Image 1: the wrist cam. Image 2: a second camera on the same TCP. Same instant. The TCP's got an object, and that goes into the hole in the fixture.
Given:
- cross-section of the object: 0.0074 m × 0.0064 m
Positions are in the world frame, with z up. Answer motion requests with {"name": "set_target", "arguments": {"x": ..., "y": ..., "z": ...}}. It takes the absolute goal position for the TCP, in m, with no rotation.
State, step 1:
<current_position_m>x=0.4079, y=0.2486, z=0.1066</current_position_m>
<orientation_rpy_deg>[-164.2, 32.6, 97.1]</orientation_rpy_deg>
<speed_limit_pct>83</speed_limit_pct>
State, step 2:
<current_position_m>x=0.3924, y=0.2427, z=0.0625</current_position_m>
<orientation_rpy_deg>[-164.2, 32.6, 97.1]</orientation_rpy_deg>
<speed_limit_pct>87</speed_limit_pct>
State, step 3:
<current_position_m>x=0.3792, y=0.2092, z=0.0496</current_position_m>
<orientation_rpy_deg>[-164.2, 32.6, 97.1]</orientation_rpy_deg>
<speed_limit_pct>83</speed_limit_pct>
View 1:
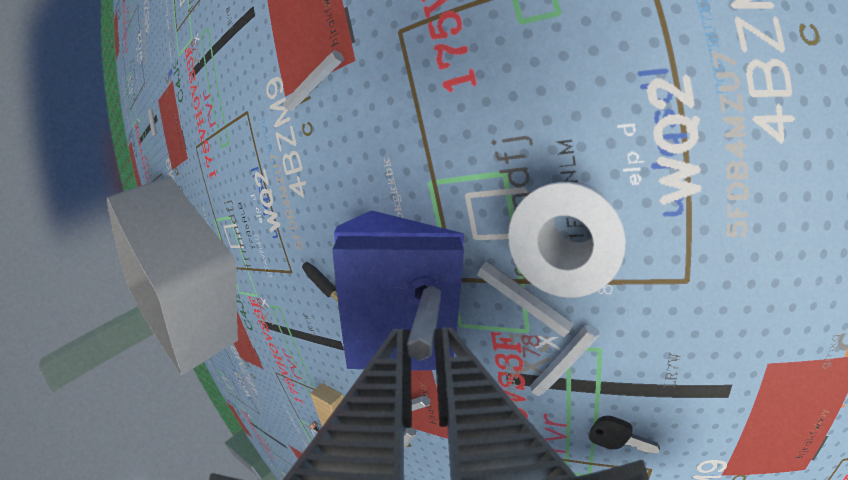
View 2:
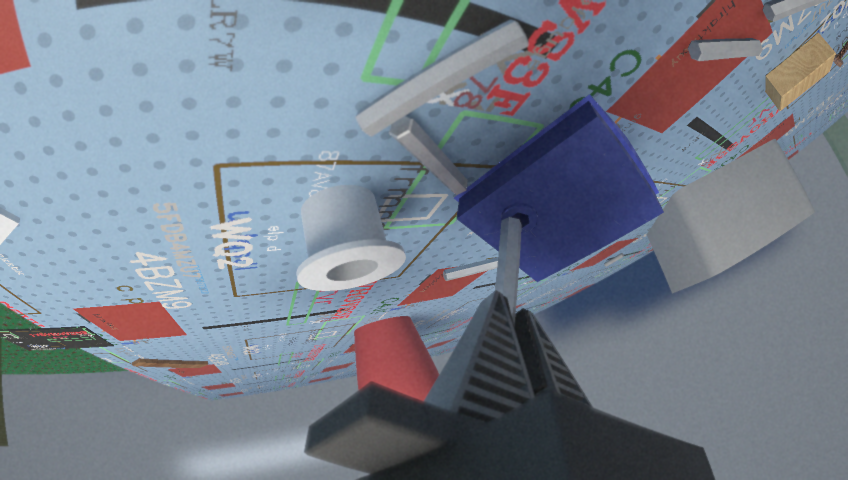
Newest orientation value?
[-164.2, 32.6, 97.1]
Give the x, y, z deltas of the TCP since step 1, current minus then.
x=-0.0287, y=-0.0394, z=-0.0570
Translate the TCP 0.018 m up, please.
{"name": "set_target", "arguments": {"x": 0.3792, "y": 0.2092, "z": 0.0676}}
